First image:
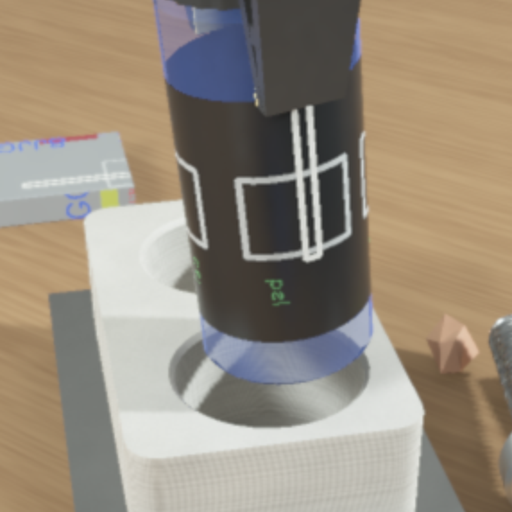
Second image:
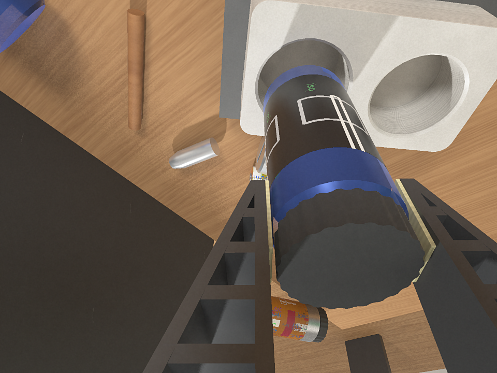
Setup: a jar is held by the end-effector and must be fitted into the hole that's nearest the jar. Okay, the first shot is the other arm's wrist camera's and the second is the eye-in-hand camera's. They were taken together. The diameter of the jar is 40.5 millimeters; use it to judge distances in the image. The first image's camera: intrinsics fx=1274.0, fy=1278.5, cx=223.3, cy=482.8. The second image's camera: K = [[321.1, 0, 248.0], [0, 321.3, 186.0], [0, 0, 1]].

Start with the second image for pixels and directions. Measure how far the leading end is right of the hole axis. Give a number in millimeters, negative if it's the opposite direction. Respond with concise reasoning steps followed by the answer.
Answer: Leading end at (303, 104), hole at (303, 88)
Gap along the axis ≈ 7.2 mm
Pushed straight in, it lands at (302, 96)
Its miss has a component of 2.9 px left
Scale that way ≈ 2.02 px/mm
Offset = 2.9 / 2.02 = 1.4 mm
Answer: -1.4

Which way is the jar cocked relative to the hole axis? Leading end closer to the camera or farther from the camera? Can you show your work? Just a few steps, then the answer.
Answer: If it were straight, the jar would be seen about 32° from end-on
It's seen about 28° from end-on
Its back end leans 32 - 28 = 4° closer to the camera, so its leading end points farther from the camera
Answer: Farther

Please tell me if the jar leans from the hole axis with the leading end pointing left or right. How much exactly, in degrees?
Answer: 1° left

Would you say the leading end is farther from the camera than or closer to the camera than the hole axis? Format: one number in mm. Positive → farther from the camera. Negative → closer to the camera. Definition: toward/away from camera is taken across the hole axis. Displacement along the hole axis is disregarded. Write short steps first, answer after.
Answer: The second image: leading end at (303, 104), hole at (303, 88)
The first image: leading end at (288, 339), hole at (268, 368)
Let g be the gap along the axis, d the offset away from the second image's camera, and s the offset to the right in the second image
s ≈ -1.5 mm
In the second image it looks 7.7 mm out along the axis: 0.5 g + 0.87 d + 0.01 s = 7.7
In the first image it looks 6.8 mm out along the axis: 0.83 g + 0.32 d + 0.46 s = 6.8
Solving: g = 7.2 mm, d = 4.7 mm
Answer: 4.7
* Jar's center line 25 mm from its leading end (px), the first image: (279, 247)
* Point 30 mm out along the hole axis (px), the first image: (268, 257)
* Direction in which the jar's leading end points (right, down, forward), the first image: [0.11, 0.76, 0.64]
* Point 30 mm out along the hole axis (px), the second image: (310, 122)
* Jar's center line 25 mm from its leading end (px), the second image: (310, 130)
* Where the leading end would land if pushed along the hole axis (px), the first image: (288, 364)

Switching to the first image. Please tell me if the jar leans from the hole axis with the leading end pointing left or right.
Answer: Right

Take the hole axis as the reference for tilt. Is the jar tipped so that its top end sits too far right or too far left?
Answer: left

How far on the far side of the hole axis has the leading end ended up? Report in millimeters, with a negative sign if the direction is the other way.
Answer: 1.5

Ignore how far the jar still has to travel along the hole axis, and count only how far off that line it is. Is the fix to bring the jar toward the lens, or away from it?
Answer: Toward the lens, 1.5 mm.
